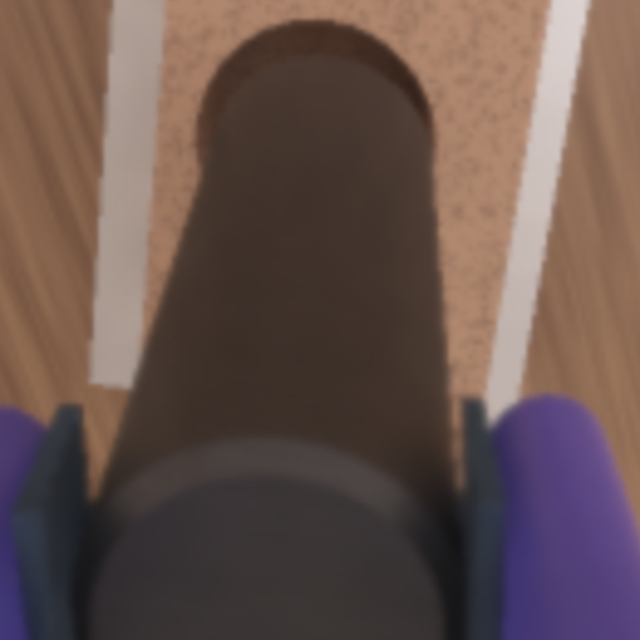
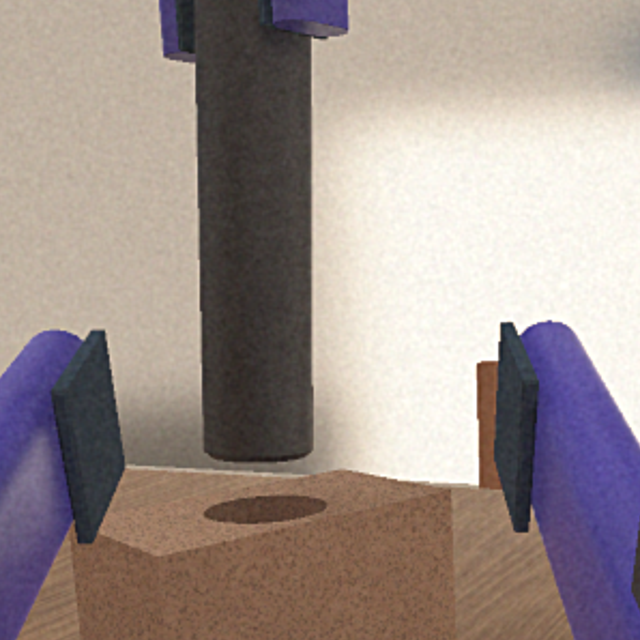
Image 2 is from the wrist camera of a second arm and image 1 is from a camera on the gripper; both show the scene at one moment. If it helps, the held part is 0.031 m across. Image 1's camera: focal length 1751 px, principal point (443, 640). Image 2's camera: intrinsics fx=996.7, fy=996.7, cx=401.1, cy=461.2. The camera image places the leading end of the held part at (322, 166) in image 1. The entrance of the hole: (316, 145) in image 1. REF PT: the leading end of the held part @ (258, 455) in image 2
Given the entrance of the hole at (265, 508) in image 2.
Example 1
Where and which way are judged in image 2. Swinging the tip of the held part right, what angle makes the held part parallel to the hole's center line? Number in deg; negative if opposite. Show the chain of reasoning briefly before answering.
Tip at (258, 455)
50 mm back along its center line: (256, 277)
If it were straight, that would be at (246, 277)
The difference has a component of 10.0 px right
At about 3.65 px/mm, that's 10.0 / 3.65 = 2.7 mm
Its back end leans asin(2.7 / 50) = 3° that way, so its tip points left
Final answer: 3

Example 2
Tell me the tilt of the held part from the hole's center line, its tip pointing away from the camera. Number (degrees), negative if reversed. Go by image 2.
-1

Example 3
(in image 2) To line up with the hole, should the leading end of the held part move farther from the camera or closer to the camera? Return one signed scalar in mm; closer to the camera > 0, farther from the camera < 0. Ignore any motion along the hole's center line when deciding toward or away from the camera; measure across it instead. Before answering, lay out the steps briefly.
Tip at (258, 455), hole at (265, 508)
Gap along the axis ≈ 15.3 mm
Pushed straight in, it lands at (262, 508)
Its miss has a component of 0.5 px farther from the camera
Scale that way ≈ 0.76 px/mm
Offset = 0.5 / 0.76 = 0.7 mm
Final answer: 0.7
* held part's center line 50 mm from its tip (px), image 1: (308, 286)
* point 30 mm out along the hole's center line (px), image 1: (312, 193)
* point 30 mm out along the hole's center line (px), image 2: (258, 404)
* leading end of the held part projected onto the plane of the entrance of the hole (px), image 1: (324, 142)

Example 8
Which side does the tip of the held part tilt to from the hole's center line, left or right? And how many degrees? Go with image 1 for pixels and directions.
right, 1 degree

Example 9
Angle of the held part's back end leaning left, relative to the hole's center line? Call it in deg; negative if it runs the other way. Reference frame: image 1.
1
